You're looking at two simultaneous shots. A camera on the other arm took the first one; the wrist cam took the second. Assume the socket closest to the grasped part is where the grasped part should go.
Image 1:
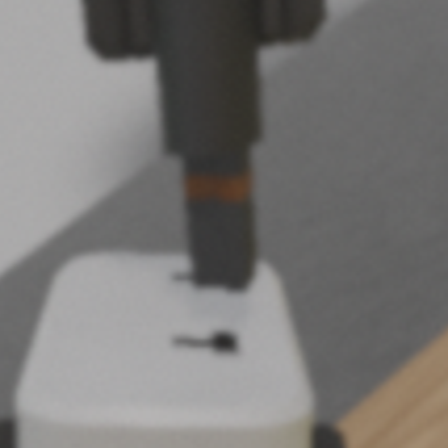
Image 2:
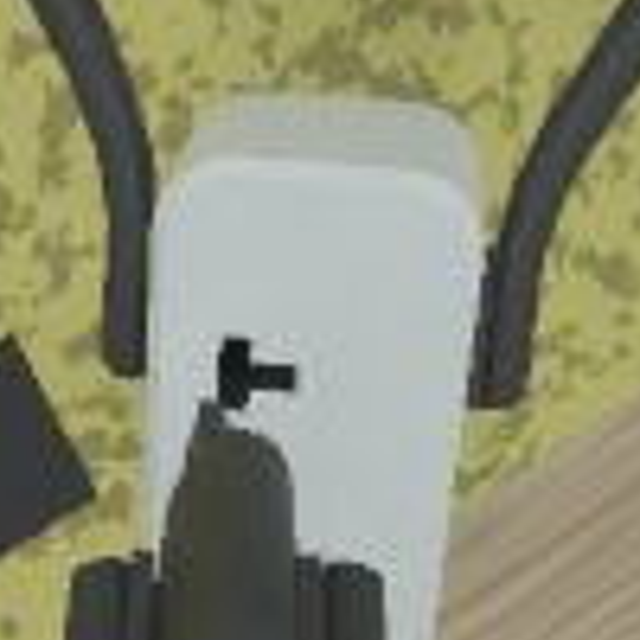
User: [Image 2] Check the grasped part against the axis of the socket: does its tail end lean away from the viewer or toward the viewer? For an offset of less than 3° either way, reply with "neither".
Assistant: neither

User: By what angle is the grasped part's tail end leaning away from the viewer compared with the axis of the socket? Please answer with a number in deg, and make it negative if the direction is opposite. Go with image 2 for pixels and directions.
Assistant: 1

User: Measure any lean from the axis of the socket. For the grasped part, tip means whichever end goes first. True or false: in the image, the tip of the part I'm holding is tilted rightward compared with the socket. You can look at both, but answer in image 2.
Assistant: False

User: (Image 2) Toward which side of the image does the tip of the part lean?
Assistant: Left

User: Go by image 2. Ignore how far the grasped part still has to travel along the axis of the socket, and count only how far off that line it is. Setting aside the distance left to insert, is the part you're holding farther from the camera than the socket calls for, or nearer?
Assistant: Farther

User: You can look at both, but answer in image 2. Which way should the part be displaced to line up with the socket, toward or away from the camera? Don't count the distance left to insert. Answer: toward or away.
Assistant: toward

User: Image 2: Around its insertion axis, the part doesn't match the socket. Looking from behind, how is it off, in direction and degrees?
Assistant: Clockwise by 13°
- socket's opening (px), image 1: [205, 342]
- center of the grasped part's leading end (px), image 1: [223, 286]
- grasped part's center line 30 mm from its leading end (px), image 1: [206, 43]
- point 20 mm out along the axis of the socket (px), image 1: [210, 187]
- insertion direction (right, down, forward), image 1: [-0.01, 0.90, 0.44]
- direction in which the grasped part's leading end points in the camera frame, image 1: [0.09, 0.91, 0.40]
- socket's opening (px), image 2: [257, 376]
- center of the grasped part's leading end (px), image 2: [228, 434]
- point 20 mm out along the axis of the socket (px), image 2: [238, 453]
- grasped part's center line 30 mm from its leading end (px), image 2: [226, 583]
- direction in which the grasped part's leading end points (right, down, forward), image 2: [0.04, -0.57, 0.82]
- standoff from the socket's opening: 6 mm
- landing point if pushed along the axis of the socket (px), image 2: [234, 411]
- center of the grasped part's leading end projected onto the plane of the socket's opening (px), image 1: [221, 331]
